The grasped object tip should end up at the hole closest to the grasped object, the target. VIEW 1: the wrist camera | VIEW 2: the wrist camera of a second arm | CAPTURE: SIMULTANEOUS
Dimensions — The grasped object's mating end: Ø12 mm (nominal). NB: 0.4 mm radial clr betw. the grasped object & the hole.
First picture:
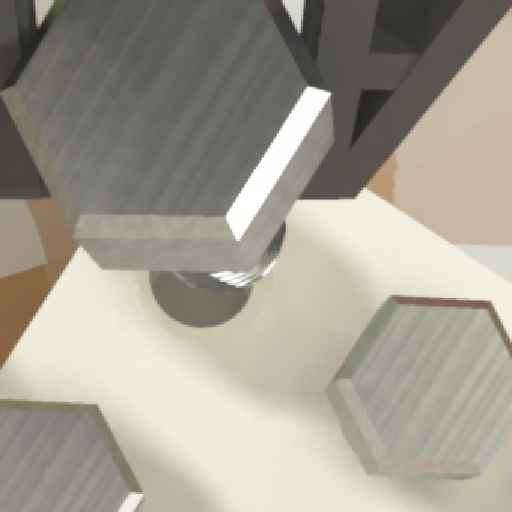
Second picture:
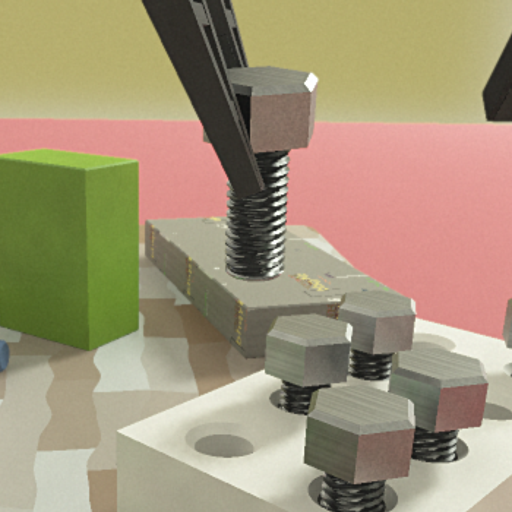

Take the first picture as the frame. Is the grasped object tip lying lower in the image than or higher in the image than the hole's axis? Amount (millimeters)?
4.4 mm lower
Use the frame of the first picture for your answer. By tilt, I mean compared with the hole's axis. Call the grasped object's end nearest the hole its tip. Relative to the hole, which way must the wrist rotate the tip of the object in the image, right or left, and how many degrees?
Left, 8.5 degrees
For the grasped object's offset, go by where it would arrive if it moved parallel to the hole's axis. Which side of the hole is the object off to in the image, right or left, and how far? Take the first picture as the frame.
Right, 0.9 mm
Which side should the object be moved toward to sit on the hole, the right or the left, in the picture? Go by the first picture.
left
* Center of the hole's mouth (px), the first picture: [202, 271]
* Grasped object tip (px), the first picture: [222, 230]
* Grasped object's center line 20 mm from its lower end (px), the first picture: [193, 165]
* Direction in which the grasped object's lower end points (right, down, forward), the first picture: [0.13, -0.02, 0.99]
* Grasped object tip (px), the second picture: [254, 270]
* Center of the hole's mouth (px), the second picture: [224, 439]
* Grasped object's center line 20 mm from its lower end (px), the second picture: [258, 171]
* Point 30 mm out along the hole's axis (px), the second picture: [230, 304]
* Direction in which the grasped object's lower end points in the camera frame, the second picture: [0.00, 0.87, 0.50]
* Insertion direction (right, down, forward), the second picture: [-0.02, 0.93, 0.37]
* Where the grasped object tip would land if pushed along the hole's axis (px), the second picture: [245, 439]
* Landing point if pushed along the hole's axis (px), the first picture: [209, 308]
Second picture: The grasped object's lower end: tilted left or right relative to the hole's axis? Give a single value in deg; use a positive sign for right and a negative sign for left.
0.9
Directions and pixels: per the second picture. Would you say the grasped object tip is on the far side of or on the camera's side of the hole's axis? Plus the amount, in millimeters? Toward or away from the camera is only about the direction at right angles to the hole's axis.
0.4 mm to the far side
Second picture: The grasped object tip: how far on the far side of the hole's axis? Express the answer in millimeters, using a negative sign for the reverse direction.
0.4
